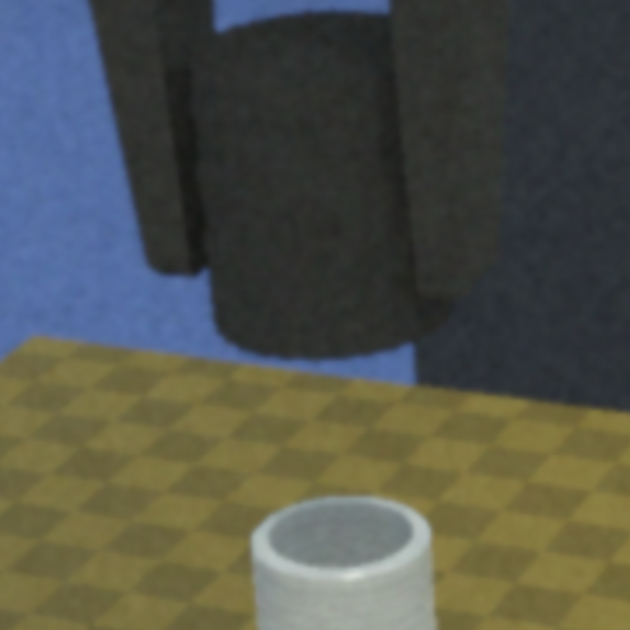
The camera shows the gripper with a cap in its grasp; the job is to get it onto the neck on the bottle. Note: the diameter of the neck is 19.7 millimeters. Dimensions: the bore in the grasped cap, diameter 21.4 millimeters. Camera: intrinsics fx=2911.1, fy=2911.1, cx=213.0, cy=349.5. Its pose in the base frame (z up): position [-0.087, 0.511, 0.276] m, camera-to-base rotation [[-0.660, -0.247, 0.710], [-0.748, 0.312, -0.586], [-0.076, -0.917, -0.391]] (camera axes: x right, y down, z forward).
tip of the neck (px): (340, 534)
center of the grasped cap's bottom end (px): (333, 312)
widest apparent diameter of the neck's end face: 179 px
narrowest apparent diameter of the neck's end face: 80 px
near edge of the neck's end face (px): (343, 575)
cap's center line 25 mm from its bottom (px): (314, 89)
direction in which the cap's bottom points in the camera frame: [0.09, 0.91, 0.40]
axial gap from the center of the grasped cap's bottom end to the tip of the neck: 26.5 mm
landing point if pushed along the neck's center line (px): (347, 535)
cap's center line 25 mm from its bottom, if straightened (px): (318, 89)
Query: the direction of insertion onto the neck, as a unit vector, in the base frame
[0.00, 0.00, -1.00]
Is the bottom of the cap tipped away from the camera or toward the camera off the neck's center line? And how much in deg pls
0 degrees
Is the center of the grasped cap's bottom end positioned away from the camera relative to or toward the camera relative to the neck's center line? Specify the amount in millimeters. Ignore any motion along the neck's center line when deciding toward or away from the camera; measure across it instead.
toward, 0.3 mm
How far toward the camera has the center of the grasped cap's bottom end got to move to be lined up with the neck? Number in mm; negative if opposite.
-0.3
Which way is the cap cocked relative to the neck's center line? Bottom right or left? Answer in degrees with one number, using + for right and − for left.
1
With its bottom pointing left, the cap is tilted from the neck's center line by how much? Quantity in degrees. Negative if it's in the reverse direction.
-1
